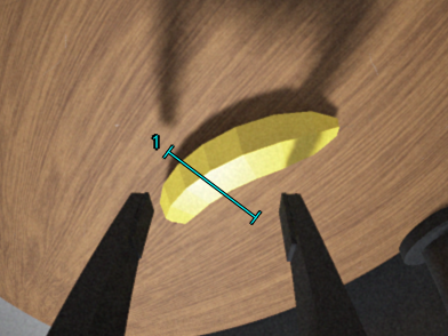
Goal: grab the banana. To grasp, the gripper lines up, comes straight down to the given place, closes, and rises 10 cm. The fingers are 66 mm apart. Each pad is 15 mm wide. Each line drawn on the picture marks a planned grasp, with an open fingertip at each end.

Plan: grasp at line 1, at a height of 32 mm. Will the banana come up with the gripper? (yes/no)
no
